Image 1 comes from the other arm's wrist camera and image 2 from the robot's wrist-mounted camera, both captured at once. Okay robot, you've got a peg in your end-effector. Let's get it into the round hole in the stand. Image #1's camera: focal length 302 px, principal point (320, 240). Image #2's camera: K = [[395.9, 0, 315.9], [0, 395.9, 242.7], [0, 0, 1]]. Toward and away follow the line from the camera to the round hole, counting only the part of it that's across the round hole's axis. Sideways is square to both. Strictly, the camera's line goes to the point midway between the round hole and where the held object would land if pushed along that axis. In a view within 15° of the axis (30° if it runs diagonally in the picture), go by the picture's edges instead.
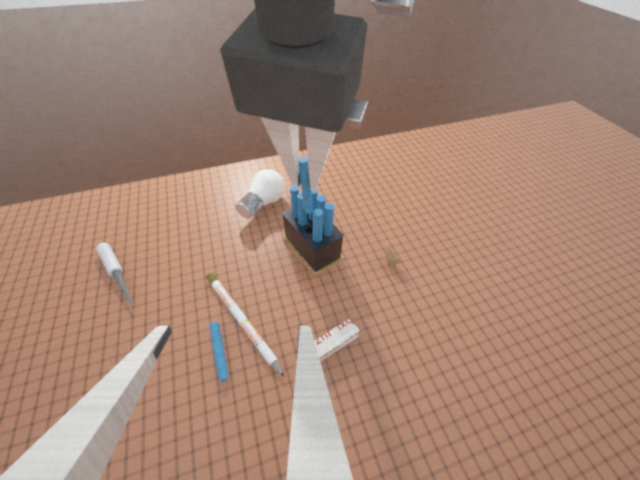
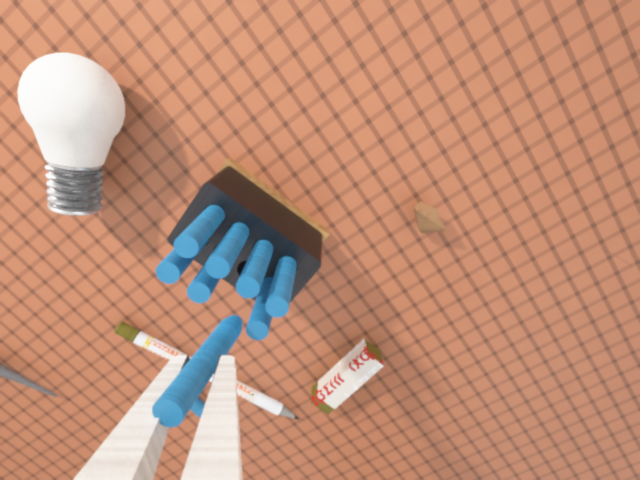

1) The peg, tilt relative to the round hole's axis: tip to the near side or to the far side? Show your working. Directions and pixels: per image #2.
If it were straight, the peg would be seen about 35° from end-on
It's seen about 33° from end-on
Its rear end leans 35 - 33 = 2° to the near side, so its tip points to the far side
Final answer: far side
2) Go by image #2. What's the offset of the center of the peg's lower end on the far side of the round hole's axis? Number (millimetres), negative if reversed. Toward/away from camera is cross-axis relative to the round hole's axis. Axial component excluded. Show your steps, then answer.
Image #2: tip at (235, 321), round hole at (247, 270)
Image #1: tip at (308, 211), round hole at (310, 229)
Let g be the gap along the axis, d the offset away from image #2's camera, and s the offset to the right in image #2
s ≈ 4.1 mm
In image #2 it looks 21.6 mm out along the axis: 0.47 g + 0.88 d - 0.02 s = 21.6
In image #1 it looks 17.8 mm out along the axis: 0.65 g - 0.56 d - 0.51 s = 17.8
Solving: g = 35.5 mm, d = 5.7 mm
Final answer: +5.7
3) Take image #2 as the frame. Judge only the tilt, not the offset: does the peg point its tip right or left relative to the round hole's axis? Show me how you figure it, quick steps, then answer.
Tip at (235, 321)
50 mm back along its center line: (177, 399)
If it were straight, that would be at (197, 414)
The difference has a component of 24.4 px left
At about 3.4 px/mm, that's 24.4 / 3.4 = 7.2 mm
Its rear end leans asin(7.2 / 50) = 8° that way, so its tip points right
Final answer: right
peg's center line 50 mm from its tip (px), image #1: (303, 166)
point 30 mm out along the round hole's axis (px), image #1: (309, 210)
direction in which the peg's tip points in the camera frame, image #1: [0.06, 0.72, 0.69]
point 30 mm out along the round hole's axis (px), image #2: (233, 300)
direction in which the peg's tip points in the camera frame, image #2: [0.14, -0.27, 0.95]
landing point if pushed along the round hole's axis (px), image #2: (250, 282)
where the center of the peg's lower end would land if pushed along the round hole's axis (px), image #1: (309, 234)
